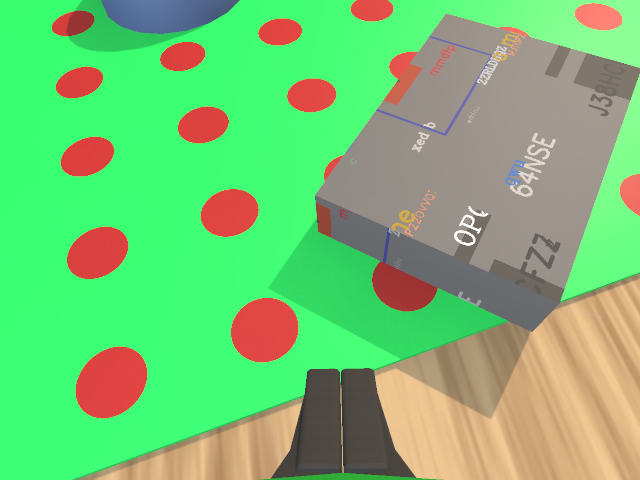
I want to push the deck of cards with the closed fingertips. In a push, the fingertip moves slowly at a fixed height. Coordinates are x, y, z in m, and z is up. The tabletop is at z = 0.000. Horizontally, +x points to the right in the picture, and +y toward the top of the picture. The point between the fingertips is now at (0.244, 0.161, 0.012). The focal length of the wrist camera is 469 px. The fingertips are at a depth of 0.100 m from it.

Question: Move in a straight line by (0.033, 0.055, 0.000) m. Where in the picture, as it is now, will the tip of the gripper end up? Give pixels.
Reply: (457, 193)

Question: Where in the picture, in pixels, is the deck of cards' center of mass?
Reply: (482, 148)

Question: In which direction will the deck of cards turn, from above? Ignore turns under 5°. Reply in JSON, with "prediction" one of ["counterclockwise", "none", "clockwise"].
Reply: {"prediction": "none"}

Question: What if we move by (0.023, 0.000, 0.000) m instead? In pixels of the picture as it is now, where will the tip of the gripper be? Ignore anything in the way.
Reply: (451, 402)

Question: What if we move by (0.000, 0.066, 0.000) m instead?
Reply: (335, 166)
